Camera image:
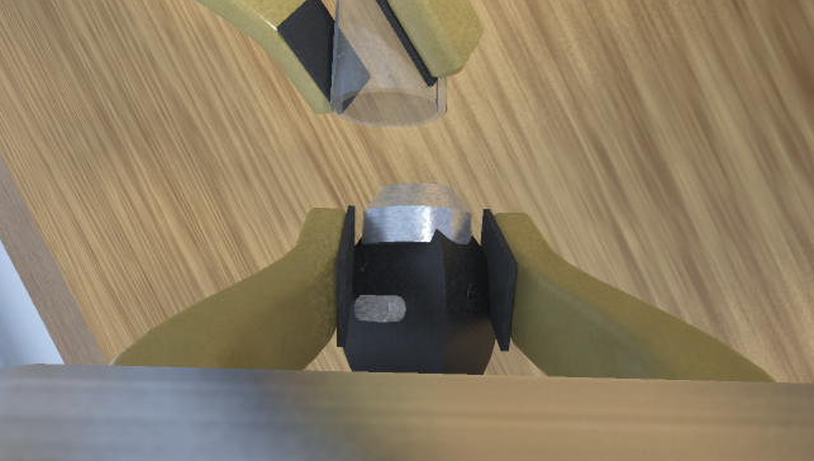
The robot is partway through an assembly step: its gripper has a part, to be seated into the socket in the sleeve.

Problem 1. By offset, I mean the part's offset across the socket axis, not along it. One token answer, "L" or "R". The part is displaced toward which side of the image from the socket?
R
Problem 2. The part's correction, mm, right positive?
-6 mm
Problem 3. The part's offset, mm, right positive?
6 mm
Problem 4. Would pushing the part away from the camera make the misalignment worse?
No
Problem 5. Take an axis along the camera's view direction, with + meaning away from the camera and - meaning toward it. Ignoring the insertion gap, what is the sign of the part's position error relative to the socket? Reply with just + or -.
-
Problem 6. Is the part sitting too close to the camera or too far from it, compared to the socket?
Too close
